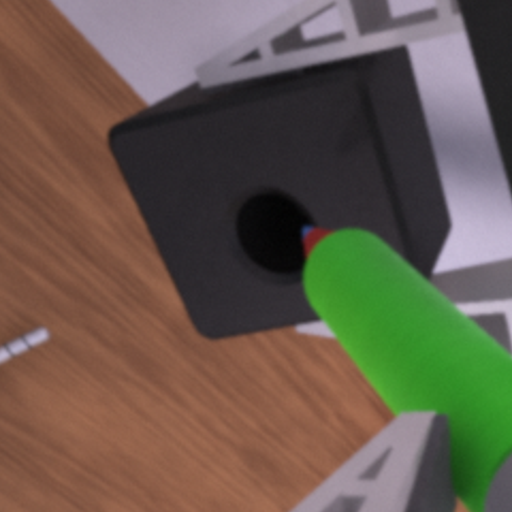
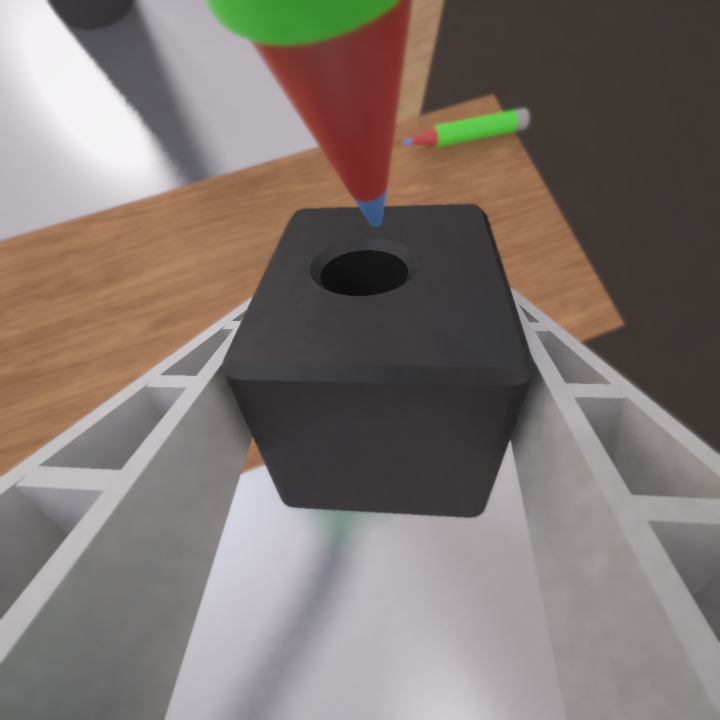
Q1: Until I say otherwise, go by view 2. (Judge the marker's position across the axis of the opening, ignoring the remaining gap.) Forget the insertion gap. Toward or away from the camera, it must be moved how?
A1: Away from the camera

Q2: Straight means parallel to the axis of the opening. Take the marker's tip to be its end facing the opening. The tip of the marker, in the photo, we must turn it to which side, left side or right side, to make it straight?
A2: left

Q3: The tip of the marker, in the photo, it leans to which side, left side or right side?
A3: right

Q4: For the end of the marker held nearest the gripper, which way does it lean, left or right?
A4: left

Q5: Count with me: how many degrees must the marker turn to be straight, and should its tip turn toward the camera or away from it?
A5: 29 degrees, toward the camera.

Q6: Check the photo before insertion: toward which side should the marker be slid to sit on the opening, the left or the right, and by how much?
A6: The left, 2.4 mm
